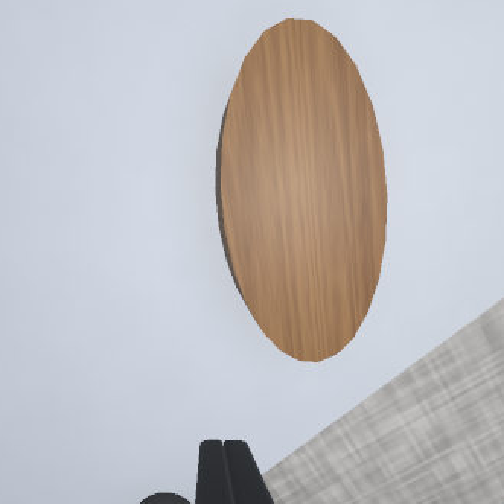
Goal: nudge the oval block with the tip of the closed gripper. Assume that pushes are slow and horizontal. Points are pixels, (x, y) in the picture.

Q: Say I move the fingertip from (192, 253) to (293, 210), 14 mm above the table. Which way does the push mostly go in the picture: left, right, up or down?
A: right

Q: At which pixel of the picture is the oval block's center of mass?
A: (294, 212)

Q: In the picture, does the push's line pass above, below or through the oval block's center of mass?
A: Through it

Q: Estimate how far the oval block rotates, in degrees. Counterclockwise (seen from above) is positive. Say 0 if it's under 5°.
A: 0
